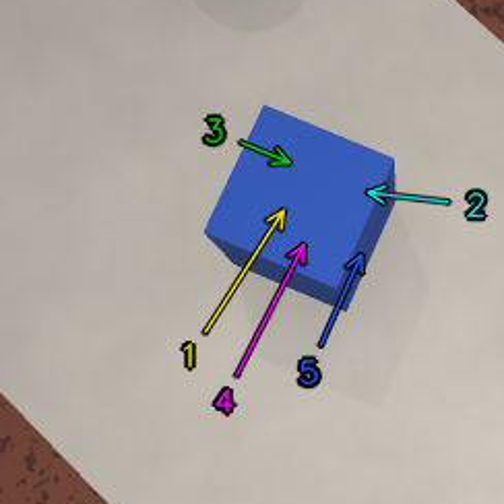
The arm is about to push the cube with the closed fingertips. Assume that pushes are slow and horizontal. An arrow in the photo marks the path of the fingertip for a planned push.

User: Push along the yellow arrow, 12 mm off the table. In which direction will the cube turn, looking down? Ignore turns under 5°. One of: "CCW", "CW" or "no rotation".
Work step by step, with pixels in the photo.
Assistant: The push goes from (205, 332) to (283, 211).
In the photo, it goes mostly up.
The center of mass is at (307, 215). Projected to the push's height, it's at (312, 226).
The push's line passes left of the center of mass.
Pushing up, left of the center of mass, turns it clockwise.
Answer: CW
